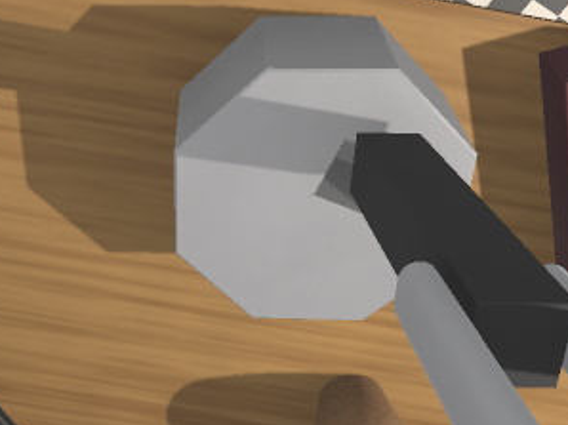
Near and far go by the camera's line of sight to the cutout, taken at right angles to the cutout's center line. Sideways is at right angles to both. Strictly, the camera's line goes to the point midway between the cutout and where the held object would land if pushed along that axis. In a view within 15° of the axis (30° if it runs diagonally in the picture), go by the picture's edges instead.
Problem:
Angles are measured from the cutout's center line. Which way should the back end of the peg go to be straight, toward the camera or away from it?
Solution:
Away from the camera, by 7°.
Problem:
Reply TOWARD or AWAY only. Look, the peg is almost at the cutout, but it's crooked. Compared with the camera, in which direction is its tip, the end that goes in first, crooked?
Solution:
AWAY
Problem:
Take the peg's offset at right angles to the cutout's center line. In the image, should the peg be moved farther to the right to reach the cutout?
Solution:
No
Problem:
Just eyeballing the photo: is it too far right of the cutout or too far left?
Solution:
It's too far right.
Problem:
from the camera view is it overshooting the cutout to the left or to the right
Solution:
to the right
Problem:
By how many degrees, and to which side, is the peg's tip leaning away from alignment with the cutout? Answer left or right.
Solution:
6 degrees, left
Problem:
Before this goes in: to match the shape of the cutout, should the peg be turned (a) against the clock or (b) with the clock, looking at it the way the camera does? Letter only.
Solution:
b
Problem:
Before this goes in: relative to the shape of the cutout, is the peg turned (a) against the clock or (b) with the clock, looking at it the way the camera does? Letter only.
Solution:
a
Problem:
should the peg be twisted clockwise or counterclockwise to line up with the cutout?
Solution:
clockwise
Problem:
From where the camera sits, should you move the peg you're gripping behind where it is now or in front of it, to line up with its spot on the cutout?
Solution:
Behind
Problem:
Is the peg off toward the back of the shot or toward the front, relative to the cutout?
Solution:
Toward the front
